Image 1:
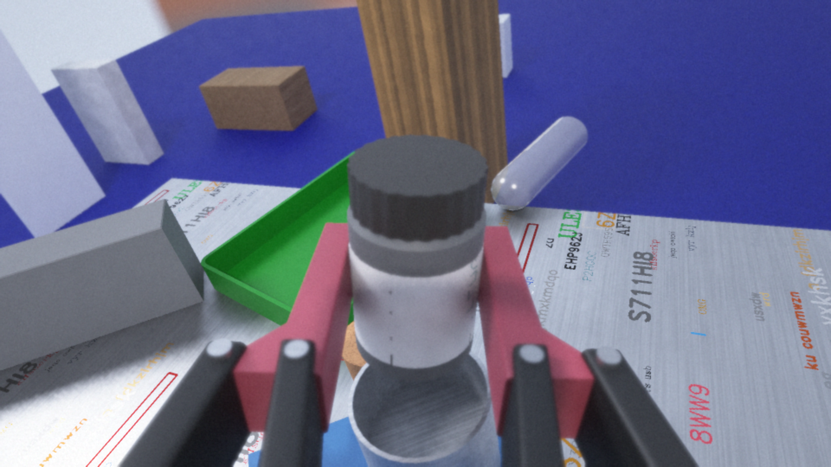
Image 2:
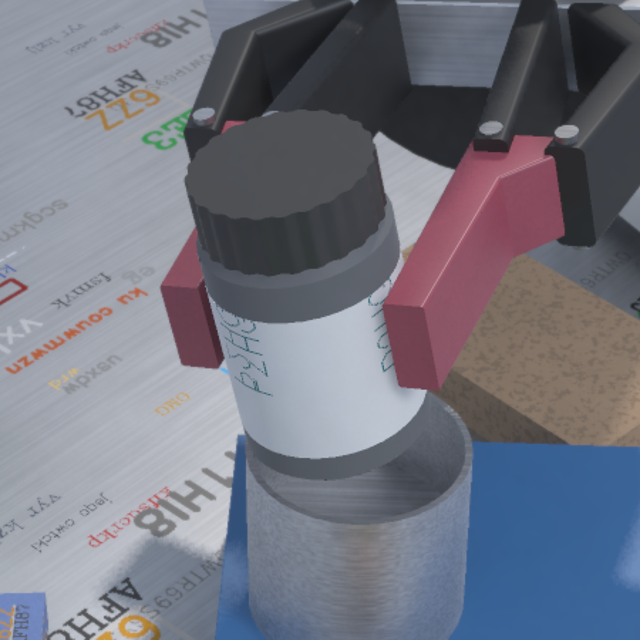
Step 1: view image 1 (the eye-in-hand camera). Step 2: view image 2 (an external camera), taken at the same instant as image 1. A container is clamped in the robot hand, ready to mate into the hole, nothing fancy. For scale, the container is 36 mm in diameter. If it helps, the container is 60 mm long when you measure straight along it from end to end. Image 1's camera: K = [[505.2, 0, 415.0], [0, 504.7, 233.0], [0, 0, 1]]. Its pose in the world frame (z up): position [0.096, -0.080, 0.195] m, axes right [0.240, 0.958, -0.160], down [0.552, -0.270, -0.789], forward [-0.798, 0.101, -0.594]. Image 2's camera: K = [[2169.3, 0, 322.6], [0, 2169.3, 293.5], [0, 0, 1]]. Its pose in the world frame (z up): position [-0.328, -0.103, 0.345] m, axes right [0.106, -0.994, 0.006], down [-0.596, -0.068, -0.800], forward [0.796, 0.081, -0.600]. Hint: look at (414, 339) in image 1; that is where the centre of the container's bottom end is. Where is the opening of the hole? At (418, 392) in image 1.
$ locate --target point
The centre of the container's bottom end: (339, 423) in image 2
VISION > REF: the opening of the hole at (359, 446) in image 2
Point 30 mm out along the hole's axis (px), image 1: (402, 327)
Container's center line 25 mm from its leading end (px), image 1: (415, 276)
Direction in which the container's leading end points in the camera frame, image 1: [-0.02, 0.83, 0.55]
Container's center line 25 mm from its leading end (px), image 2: (316, 321)
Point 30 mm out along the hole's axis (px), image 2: (361, 327)
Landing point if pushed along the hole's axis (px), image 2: (338, 477)
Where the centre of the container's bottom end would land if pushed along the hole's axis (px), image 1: (420, 366)
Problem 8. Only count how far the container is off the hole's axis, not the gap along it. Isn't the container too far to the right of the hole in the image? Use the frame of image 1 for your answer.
Yes
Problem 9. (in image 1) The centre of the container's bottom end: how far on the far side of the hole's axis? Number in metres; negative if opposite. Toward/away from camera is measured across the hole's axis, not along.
0.0095
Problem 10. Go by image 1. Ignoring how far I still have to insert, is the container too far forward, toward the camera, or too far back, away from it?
It's too far back.
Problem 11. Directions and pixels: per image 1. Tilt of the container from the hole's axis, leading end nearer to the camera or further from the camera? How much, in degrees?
1° nearer
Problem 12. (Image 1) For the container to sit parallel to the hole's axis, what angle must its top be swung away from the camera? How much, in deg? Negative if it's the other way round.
-1
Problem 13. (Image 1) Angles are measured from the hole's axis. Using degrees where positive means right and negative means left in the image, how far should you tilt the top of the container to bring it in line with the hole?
-11°
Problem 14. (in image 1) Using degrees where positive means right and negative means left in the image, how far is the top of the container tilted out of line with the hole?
11°
